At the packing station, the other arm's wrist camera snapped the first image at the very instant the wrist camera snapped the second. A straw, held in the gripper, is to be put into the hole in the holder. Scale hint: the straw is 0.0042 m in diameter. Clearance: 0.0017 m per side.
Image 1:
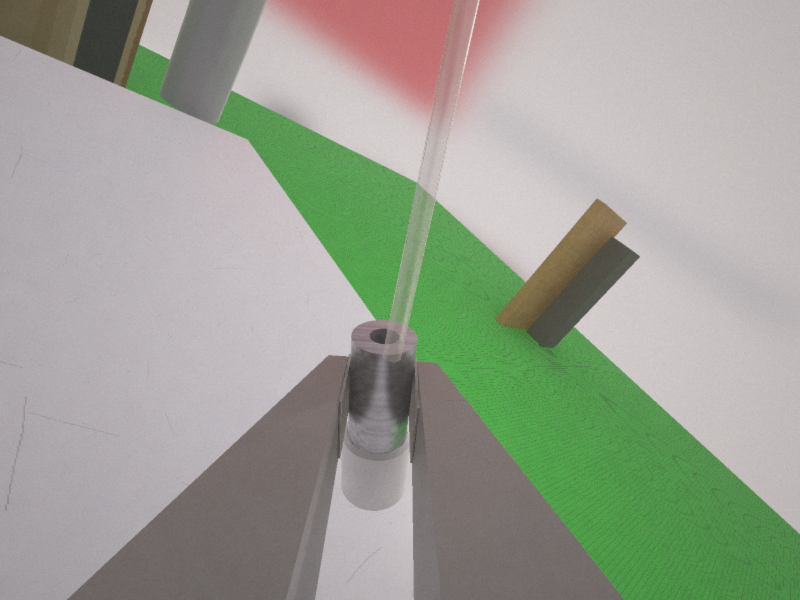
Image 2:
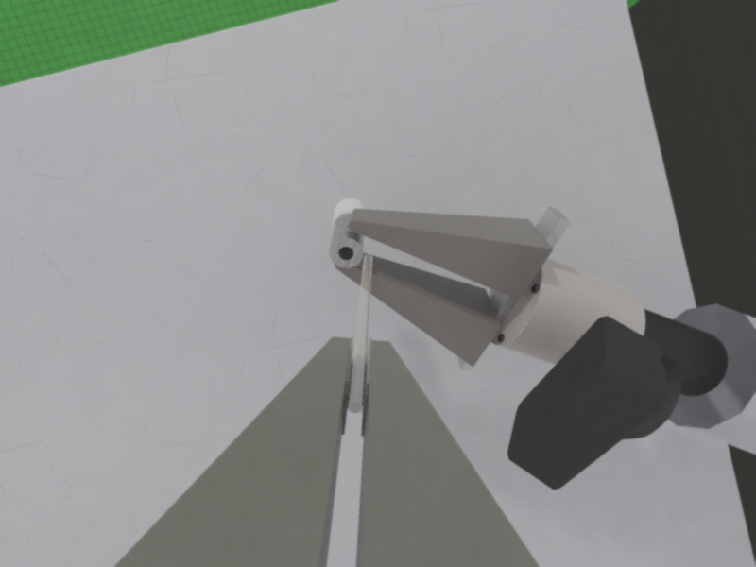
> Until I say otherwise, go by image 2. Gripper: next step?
Swing the straw's tail end 7.1 deg away from the camera, pivoting on its tip. Shift the straw 10.9 mm left and 1.2 mm towards the camera. Then guide it straight in.
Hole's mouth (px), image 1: (384, 336)
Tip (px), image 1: (391, 357)
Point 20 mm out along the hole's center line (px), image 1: (390, 261)
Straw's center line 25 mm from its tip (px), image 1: (413, 251)
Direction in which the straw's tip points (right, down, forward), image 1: [-0.19, 0.91, 0.37]
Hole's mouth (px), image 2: (346, 253)
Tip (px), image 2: (368, 258)
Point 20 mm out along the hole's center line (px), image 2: (343, 273)
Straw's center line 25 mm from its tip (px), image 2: (366, 278)
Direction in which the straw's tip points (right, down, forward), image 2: [0.01, -0.41, 0.91]
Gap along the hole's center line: 1.2 mm
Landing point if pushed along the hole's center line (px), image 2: (368, 257)
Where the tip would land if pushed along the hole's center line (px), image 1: (391, 361)
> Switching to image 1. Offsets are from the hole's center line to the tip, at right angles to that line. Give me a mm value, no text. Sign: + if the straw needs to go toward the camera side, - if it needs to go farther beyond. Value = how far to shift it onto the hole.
-10.8
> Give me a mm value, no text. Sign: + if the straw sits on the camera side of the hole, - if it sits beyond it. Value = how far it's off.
10.8
